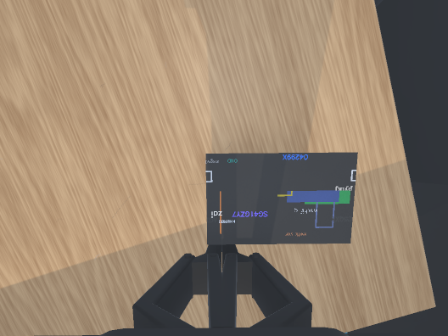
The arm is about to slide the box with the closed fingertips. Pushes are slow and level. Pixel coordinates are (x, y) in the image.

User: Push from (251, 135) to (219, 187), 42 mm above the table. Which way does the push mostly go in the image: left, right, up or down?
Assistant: down

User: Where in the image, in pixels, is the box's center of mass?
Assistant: (264, 190)

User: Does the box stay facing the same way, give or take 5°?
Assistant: No.
